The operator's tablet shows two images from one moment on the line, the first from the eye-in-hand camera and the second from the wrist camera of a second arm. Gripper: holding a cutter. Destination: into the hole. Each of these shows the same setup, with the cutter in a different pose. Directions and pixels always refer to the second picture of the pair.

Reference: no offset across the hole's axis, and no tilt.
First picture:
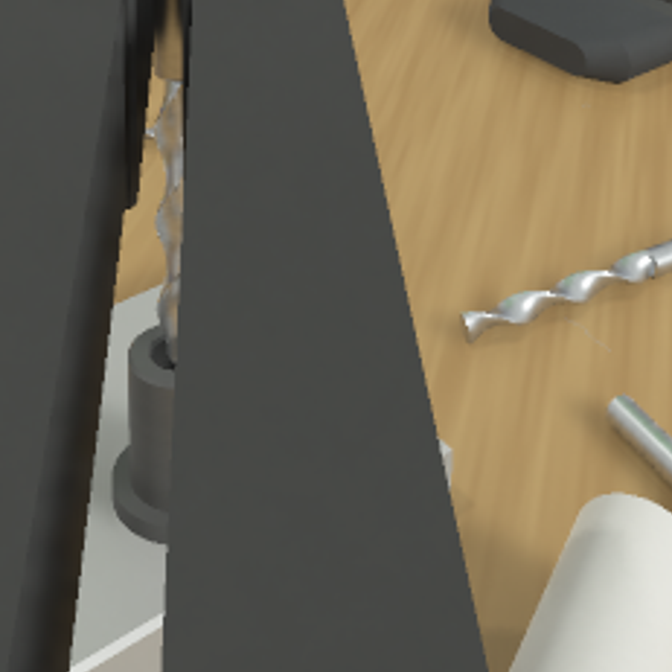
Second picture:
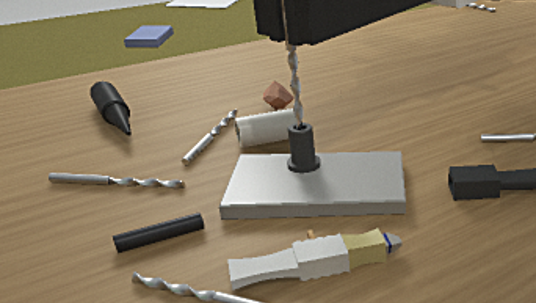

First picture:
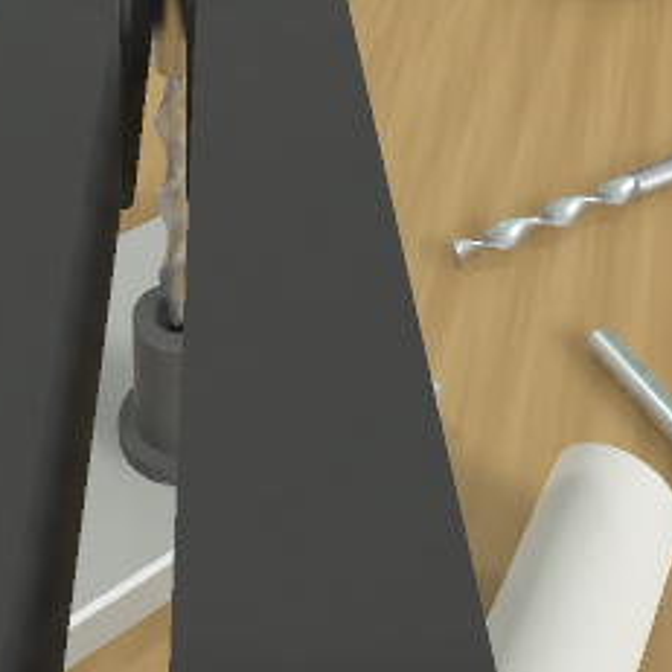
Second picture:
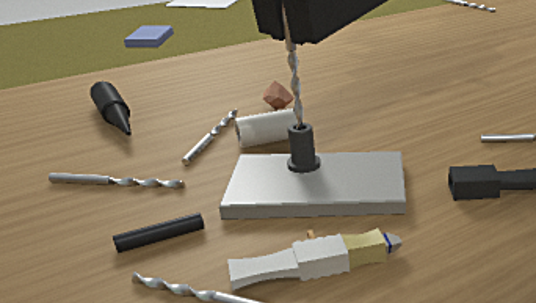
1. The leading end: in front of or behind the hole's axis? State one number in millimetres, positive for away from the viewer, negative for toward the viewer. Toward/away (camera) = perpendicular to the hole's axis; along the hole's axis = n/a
-0.1
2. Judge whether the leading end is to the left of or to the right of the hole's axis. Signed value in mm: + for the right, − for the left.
+0.1
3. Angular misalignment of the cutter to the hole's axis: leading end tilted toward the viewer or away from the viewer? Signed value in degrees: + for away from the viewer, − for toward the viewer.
0
